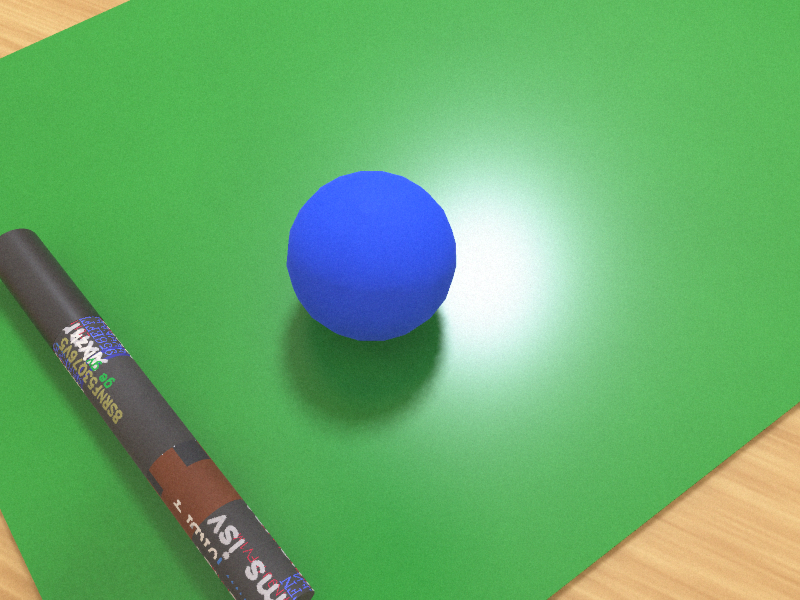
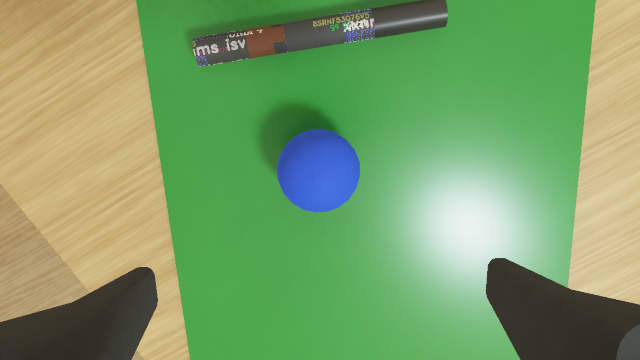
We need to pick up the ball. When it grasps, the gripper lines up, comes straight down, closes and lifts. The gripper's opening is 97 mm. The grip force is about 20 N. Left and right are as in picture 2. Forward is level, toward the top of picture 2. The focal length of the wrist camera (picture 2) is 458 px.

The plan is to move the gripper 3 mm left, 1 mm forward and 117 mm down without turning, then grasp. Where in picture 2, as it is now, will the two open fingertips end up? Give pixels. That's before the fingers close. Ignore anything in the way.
[224, 178] and [404, 174]

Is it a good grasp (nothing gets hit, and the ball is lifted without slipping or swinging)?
No.
